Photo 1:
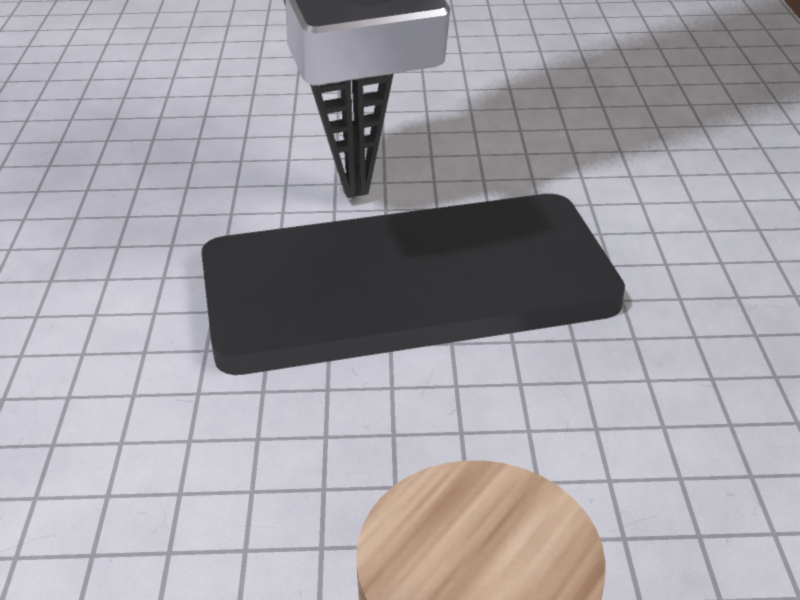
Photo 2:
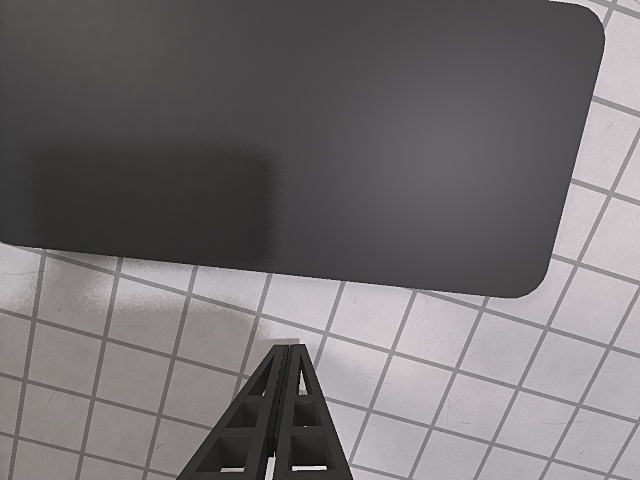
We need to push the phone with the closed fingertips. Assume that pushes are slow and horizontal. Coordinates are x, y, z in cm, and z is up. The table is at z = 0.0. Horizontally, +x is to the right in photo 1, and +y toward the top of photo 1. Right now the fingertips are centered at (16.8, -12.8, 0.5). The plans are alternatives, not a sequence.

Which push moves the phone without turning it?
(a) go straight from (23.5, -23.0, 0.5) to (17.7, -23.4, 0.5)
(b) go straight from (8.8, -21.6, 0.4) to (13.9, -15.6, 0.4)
(a)

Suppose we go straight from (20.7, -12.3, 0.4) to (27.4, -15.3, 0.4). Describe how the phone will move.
It slides, and turns clockwise by about 10° (seen from above).

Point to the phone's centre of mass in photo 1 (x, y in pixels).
(407, 275)
